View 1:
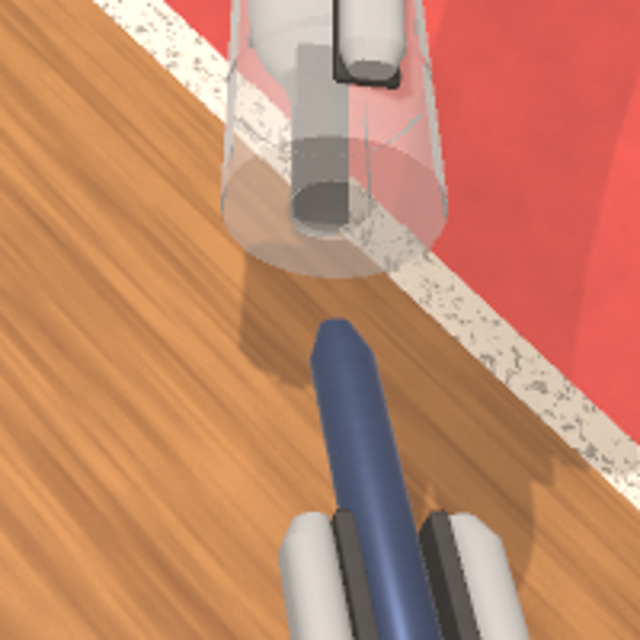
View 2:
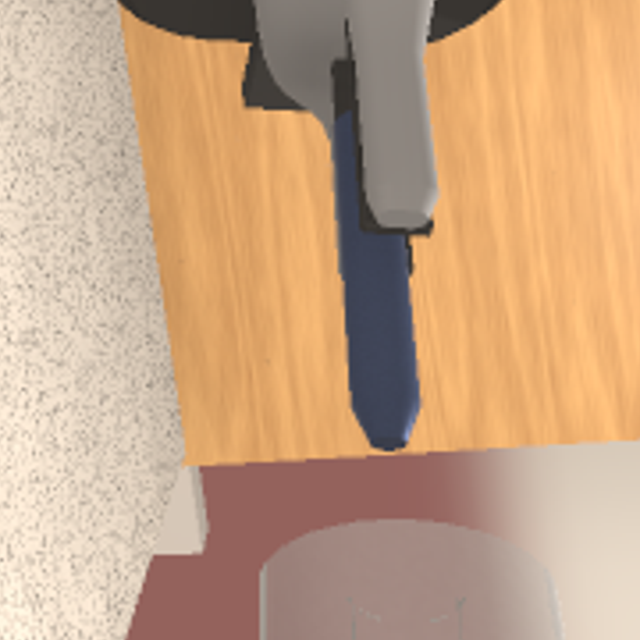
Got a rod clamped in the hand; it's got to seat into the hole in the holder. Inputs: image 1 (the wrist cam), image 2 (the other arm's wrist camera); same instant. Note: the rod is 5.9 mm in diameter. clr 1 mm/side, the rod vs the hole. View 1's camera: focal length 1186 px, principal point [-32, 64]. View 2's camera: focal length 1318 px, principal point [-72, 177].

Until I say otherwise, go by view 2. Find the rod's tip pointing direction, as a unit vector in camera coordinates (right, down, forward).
[-0.12, 0.82, -0.56]
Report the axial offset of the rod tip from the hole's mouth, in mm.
13.8
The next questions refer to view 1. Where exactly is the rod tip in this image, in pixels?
[334, 326]
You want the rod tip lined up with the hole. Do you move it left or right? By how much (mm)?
0.1 mm right
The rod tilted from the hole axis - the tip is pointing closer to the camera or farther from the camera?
closer
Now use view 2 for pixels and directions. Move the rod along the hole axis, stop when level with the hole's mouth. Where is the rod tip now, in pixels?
[399, 592]
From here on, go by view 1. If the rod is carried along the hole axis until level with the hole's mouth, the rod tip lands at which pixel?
[331, 213]
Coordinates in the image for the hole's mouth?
[331, 211]
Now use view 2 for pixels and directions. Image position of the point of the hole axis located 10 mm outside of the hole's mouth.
[395, 483]
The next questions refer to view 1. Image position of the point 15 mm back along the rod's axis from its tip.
[368, 481]
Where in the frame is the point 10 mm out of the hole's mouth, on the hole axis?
[334, 291]
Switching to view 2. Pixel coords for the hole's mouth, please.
[403, 593]
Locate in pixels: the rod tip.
[388, 443]
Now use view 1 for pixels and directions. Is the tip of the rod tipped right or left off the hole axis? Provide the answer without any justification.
left
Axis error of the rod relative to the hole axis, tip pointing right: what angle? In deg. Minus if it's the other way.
-9
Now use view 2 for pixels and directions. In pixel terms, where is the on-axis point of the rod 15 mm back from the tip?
[376, 292]
